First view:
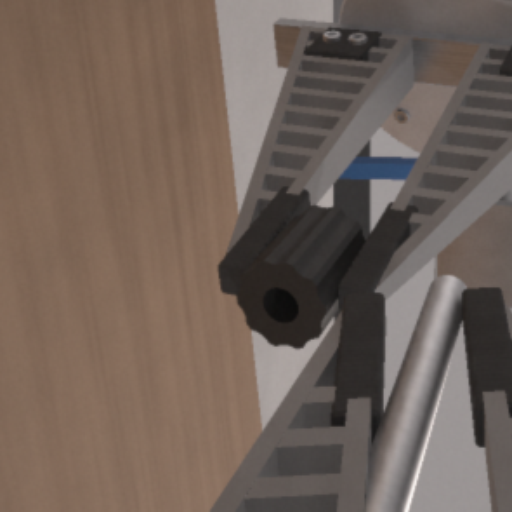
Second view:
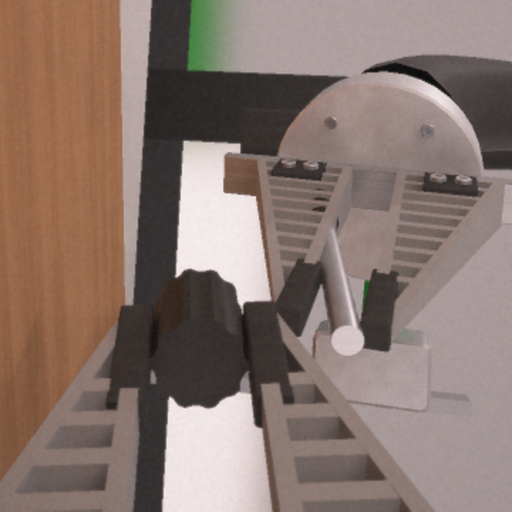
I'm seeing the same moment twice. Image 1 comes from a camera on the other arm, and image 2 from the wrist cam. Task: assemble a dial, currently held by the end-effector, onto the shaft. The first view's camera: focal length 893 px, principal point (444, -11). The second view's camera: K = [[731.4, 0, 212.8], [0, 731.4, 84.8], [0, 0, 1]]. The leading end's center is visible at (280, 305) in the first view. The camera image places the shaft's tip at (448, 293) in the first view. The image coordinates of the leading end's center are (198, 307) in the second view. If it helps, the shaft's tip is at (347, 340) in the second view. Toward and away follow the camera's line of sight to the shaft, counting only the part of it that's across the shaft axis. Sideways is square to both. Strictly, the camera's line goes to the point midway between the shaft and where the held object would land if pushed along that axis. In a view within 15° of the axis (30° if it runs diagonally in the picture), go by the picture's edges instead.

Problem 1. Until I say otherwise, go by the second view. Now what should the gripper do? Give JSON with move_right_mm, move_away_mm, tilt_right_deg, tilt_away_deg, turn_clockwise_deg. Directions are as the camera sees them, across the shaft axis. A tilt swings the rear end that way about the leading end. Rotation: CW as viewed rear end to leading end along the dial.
{"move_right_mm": 32.0, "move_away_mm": 8.9, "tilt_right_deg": -6, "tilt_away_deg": 0, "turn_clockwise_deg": 0}
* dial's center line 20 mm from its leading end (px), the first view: (325, 249)
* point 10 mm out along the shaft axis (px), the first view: (458, 262)
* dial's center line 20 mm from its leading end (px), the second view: (199, 358)
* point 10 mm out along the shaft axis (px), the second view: (353, 366)
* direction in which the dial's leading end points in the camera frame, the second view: [-0.03, -0.18, 0.98]
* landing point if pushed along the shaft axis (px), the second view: (199, 301)
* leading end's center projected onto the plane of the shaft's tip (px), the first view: (275, 314)
